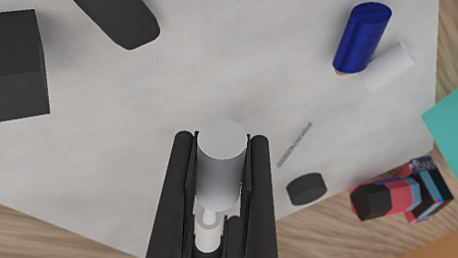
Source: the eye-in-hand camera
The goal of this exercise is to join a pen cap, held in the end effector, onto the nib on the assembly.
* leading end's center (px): x=217, y=192
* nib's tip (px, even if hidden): x=210, y=202
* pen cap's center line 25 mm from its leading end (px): x=221, y=146
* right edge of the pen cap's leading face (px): x=239, y=192
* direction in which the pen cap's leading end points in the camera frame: [-0.15, 0.73, 0.67]
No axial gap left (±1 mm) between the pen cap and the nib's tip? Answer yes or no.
no
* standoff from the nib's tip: 11.9 mm
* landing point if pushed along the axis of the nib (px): x=216, y=211
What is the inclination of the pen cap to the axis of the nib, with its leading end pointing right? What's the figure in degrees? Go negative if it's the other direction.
-0.4
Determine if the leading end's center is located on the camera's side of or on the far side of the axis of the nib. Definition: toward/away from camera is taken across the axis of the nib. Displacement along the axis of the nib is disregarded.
camera's side
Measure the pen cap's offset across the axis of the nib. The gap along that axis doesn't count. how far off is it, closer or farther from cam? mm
closer, 3.3 mm
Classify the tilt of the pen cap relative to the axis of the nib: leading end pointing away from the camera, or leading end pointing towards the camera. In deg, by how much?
away, 1.5°
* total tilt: 1.5°
